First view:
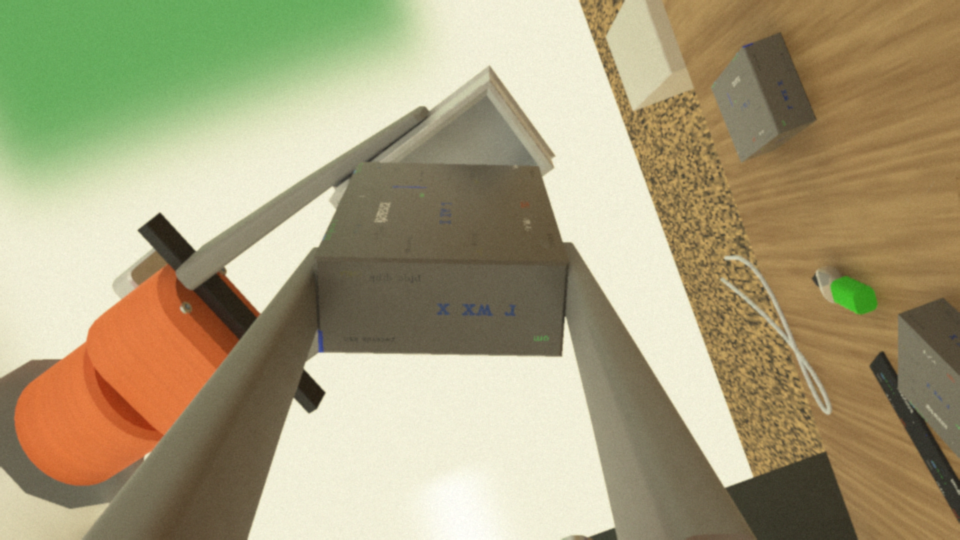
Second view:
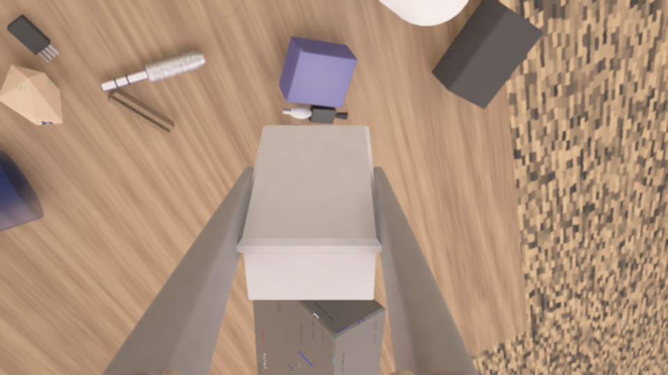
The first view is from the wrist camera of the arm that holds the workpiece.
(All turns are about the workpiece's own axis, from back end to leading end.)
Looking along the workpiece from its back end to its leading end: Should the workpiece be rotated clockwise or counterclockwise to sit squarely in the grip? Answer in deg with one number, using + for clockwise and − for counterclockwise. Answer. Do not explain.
-2
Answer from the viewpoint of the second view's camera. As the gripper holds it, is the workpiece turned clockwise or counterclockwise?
Counterclockwise
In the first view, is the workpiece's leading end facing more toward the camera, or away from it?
Away
